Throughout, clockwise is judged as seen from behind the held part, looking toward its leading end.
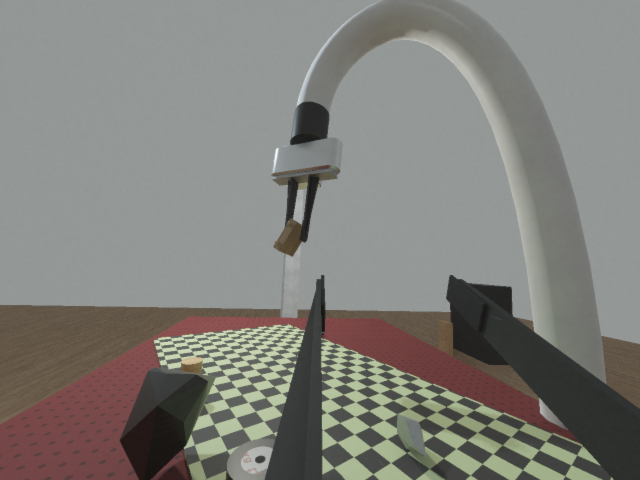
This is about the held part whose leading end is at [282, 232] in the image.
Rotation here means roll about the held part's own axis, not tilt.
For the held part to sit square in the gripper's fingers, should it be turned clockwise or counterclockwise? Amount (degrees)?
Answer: 28° clockwise
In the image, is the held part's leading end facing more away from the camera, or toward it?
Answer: toward
